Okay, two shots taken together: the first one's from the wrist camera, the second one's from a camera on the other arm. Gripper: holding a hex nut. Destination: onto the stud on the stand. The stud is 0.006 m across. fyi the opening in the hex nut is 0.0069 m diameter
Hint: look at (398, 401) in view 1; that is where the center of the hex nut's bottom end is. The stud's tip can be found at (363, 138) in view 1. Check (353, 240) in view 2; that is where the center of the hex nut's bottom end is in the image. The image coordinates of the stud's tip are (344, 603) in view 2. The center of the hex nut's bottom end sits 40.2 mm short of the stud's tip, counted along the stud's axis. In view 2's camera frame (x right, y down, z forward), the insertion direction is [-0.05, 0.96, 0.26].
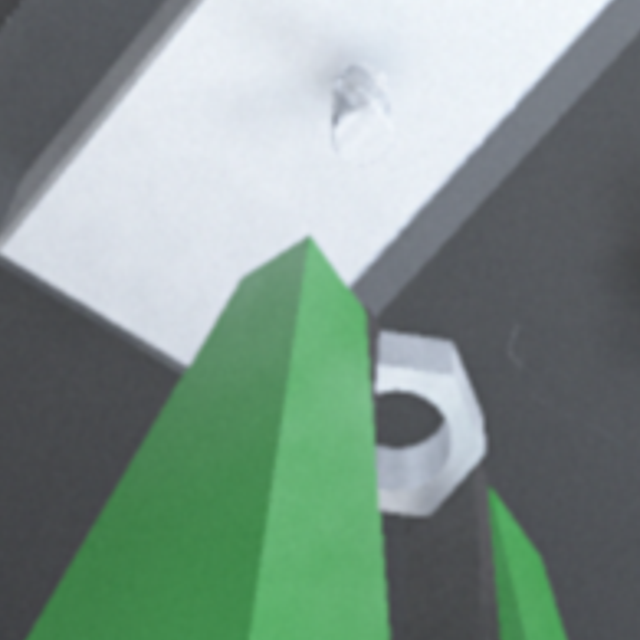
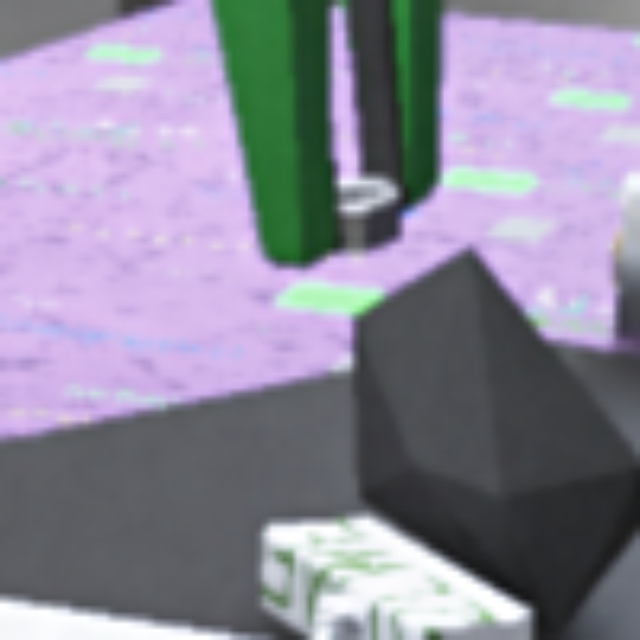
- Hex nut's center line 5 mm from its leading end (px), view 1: (396, 440)
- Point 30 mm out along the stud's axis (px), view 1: (369, 325)
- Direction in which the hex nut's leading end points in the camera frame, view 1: [-0.03, -0.19, 0.98]
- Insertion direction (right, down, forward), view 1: [-0.09, -0.37, 0.93]
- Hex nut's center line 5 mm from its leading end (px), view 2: (349, 195)
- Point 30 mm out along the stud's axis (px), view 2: (362, 337)
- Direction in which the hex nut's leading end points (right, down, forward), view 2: [0.09, 0.92, 0.37]
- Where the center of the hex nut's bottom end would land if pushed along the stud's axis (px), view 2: (330, 599)
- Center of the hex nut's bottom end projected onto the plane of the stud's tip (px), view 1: (381, 128)
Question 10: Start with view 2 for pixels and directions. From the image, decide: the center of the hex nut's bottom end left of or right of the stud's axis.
Left
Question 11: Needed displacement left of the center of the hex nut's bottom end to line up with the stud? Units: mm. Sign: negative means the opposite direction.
-1.6
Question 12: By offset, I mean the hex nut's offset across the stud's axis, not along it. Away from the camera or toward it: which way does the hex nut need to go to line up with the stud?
toward
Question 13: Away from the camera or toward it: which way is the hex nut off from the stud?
away
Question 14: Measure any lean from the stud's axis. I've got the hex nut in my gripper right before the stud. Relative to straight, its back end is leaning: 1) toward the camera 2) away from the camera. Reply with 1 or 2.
1
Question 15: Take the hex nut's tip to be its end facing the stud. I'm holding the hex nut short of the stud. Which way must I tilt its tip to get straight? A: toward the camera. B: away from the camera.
A
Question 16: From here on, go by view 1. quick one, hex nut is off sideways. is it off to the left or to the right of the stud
to the right
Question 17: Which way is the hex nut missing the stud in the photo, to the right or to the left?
It's missing it to the right.
